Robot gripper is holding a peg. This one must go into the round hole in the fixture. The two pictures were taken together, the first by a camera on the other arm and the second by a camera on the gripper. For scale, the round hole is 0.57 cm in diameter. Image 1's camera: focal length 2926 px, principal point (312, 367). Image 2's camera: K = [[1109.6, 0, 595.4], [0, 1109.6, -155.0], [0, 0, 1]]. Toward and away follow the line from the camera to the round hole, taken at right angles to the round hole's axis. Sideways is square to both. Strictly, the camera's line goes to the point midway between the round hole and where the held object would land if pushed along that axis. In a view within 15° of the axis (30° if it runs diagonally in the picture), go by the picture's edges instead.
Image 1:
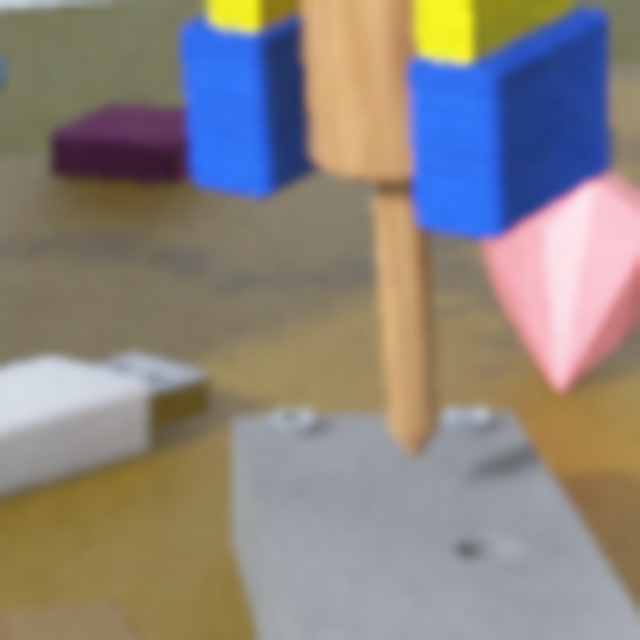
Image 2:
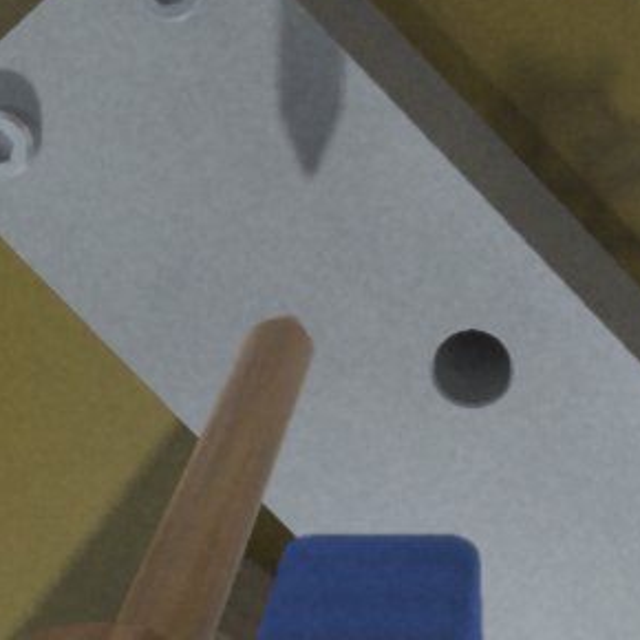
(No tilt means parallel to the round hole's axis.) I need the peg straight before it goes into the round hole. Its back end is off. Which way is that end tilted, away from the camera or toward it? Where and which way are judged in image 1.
Toward the camera.
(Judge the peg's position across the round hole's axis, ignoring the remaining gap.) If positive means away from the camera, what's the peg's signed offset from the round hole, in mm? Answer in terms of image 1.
+11 mm
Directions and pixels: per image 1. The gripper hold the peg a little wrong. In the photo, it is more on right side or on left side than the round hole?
Left side
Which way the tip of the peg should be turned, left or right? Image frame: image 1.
It should be turned to the left.
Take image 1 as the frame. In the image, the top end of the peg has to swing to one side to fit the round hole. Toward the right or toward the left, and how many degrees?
Toward the right, 4°
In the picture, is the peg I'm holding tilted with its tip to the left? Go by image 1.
No
